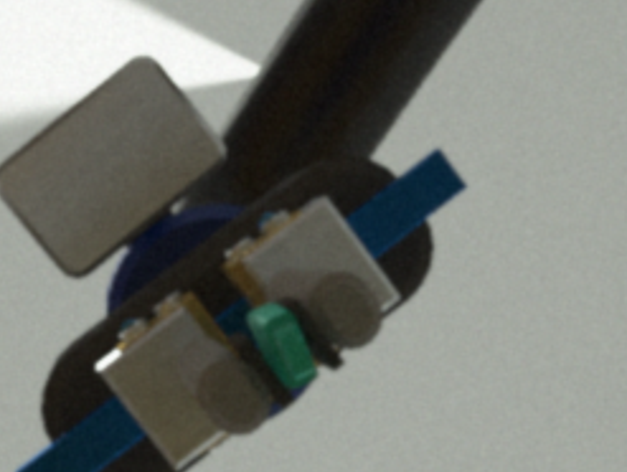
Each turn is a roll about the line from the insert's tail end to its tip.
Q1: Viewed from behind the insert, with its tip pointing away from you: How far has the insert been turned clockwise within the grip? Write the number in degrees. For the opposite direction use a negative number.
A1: -14

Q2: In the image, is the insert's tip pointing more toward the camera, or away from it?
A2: toward
